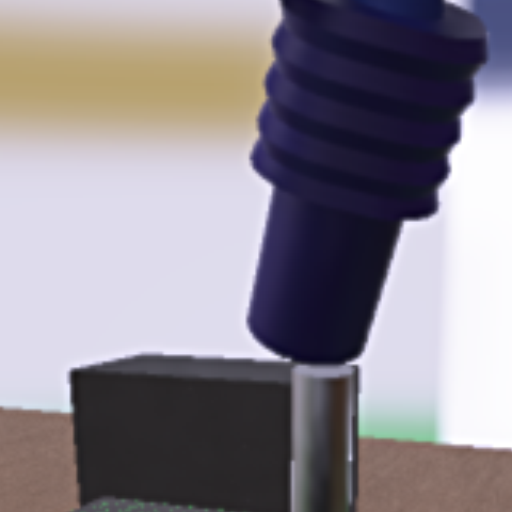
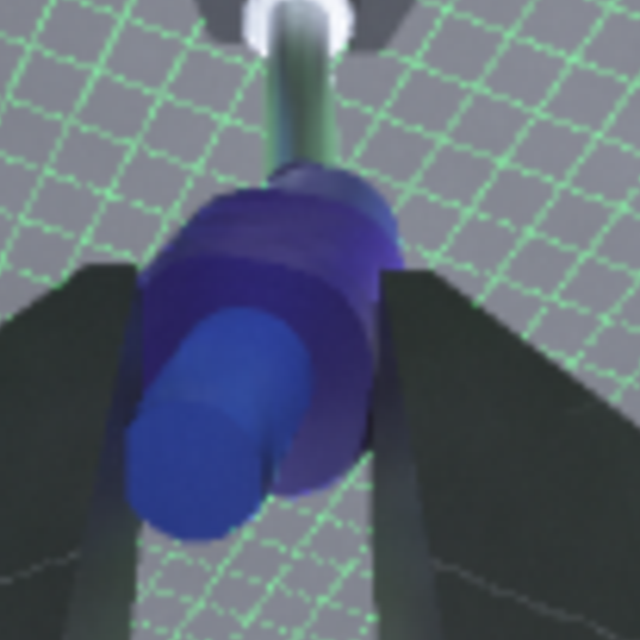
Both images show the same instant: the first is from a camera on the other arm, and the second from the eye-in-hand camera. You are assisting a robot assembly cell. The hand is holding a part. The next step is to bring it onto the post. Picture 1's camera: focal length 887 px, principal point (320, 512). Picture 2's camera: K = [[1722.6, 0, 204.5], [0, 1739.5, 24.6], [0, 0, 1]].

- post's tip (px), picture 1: (323, 369)
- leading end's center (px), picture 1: (306, 334)
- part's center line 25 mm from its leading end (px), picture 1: (375, 60)
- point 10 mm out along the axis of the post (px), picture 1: (326, 262)
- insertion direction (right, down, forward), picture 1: [-0.02, 0.92, 0.39]
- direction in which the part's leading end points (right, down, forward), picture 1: [-0.23, 0.73, 0.64]
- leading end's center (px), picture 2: (323, 240)
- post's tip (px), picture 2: (302, 192)
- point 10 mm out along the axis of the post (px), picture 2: (303, 270)
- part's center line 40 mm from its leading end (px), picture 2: (203, 447)
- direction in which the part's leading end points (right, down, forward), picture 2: [0.23, -0.16, 0.96]
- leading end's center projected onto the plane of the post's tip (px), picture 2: (322, 218)
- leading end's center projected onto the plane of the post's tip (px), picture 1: (305, 363)
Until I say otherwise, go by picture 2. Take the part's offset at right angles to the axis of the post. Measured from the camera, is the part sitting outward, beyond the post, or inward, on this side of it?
Outward
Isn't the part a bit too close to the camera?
No
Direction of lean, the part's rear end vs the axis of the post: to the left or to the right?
left
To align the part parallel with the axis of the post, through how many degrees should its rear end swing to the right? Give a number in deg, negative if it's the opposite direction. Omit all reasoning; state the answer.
+10.1
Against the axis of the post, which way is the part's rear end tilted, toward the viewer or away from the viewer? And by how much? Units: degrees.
toward, 19.2°
